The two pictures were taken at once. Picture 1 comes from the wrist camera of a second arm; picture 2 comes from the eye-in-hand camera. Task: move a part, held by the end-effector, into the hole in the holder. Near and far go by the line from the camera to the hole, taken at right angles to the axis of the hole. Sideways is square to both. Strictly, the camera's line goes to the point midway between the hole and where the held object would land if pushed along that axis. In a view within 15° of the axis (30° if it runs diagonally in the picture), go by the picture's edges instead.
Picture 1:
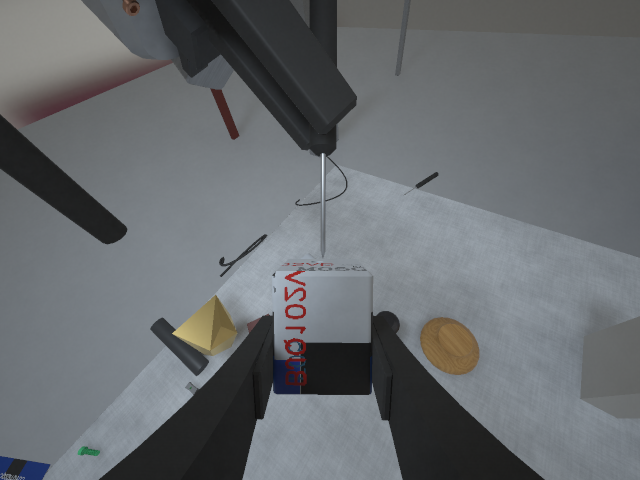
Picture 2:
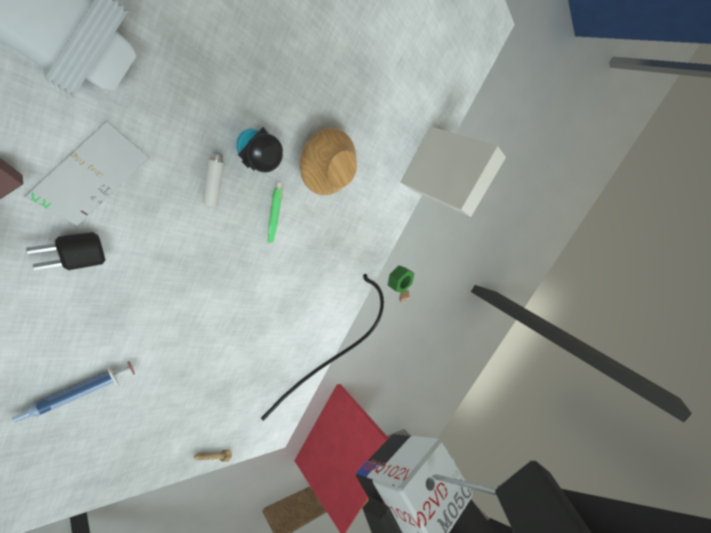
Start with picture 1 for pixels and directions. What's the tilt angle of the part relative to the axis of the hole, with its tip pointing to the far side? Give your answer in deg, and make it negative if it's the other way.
0

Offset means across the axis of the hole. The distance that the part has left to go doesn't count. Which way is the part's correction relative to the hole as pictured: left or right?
Left

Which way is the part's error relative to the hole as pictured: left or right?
Right

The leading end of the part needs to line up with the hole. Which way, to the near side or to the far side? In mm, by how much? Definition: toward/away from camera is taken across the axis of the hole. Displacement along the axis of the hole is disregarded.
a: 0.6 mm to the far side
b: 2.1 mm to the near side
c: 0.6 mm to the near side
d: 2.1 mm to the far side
b

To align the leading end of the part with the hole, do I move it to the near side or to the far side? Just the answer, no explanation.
Near side
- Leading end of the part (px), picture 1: [323, 258]
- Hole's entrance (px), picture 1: [317, 261]
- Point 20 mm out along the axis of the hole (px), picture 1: [317, 204]
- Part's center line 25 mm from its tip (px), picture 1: [323, 188]
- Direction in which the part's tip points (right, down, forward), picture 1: [0.00, 1.00, 0.06]
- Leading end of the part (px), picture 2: [432, 475]
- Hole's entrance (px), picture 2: [430, 483]
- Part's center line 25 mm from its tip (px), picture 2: [481, 488]
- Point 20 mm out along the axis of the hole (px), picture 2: [468, 494]
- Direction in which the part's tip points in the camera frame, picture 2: [-0.48, 0.32, 0.82]
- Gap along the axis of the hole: 1.0 mm
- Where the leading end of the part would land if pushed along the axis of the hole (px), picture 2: [430, 475]
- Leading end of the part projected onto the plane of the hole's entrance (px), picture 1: [323, 260]
